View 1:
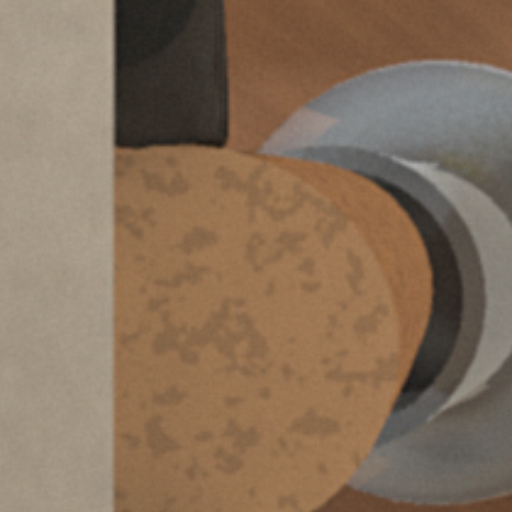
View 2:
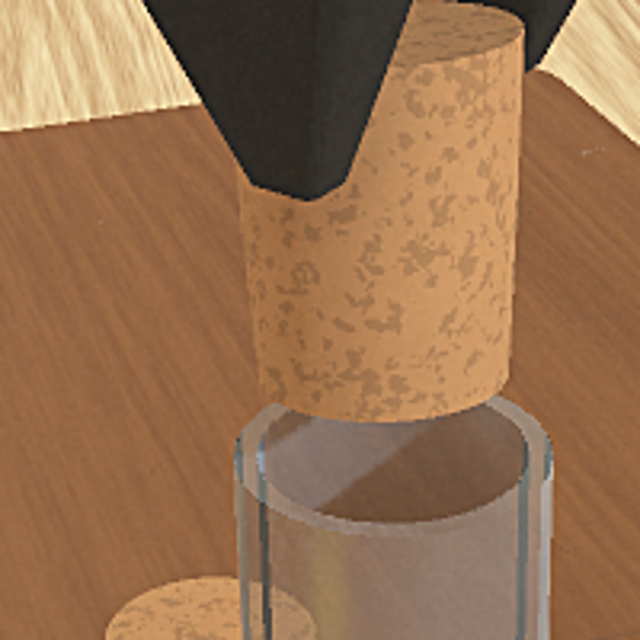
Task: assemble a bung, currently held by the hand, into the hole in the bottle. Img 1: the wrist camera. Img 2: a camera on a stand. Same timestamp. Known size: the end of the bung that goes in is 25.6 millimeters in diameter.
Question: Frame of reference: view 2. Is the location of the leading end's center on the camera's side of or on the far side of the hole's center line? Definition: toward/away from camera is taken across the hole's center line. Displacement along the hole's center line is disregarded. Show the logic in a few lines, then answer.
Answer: View 2: leading end at [383, 373], hole at [392, 451]
View 1: leading end at [302, 288], hole at [330, 299]
Let g be the gap along the axis, d the offset away from view 2's camera, and s the offset to the right in view 2
s ≈ -0.8 mm
In view 2 it looks 7.4 mm out along the axis: 0.86 g + 0.5 d = 7.4
In view 1 it looks -1.4 mm across the axis (down is positive): 0.91 d + 0.42 s = -1.4
Solving: g = 9.3 mm, d = -1.2 mm
Answer: camera's side
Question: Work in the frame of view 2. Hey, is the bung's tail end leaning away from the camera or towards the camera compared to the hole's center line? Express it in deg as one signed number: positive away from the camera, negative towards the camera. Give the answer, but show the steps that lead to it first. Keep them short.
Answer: Leading end at [383, 373]
20 mm back along its center line: [376, 172]
If it were straight, that would be at [381, 181]
The difference has a component of 10.3 px away from the camera
At about 4.36 px/mm, that's 10.3 / 4.36 = 2.4 mm
Its tail end leans asin(2.4 / 20) = 7° that way, so its leading end points towards the camera
Answer: 7
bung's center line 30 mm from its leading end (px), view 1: [204, 341]
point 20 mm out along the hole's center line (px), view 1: [262, 310]
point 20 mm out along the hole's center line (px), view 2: [390, 266]
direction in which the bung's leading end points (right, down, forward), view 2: [0.06, 0.94, 0.34]
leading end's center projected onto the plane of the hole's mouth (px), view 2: [384, 457]
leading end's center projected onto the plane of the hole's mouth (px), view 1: [330, 285]
